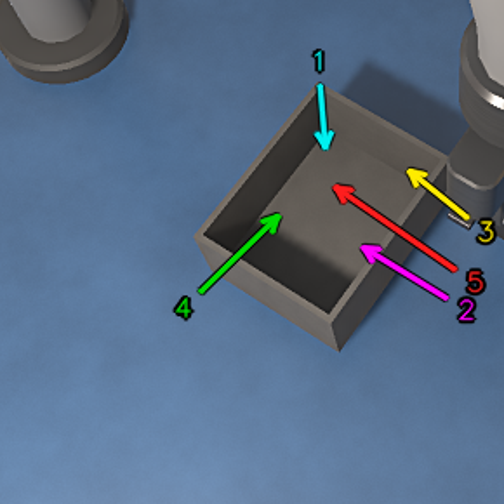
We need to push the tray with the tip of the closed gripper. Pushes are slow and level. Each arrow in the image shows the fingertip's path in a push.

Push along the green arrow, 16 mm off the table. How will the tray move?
It slides, and turns clockwise by about 20° (seen from above).
